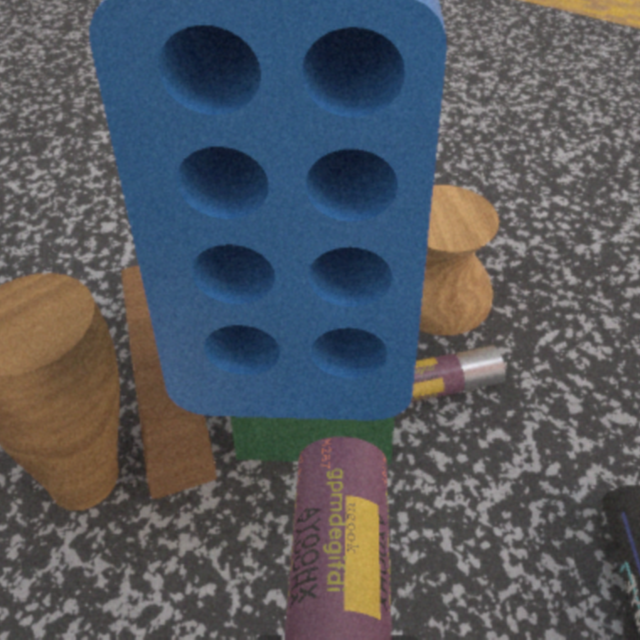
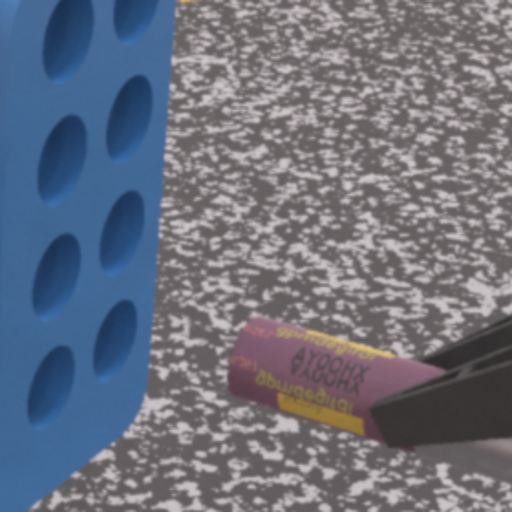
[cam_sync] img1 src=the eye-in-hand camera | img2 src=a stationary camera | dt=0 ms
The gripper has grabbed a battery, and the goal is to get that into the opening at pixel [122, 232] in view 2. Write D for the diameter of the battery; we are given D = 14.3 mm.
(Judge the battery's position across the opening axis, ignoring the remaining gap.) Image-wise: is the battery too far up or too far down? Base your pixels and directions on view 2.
Too far down
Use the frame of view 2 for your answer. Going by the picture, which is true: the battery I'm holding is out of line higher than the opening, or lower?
lower
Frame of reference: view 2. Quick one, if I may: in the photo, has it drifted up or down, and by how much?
Down, 13.9 mm
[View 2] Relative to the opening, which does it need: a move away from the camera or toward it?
toward
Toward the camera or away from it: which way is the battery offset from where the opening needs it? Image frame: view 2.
Away
